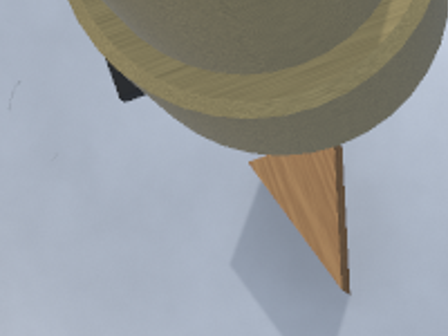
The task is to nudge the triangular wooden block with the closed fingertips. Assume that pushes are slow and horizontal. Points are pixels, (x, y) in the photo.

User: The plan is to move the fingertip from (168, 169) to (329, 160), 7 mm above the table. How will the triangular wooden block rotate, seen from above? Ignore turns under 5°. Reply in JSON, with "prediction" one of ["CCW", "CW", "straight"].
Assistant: {"prediction": "CW"}
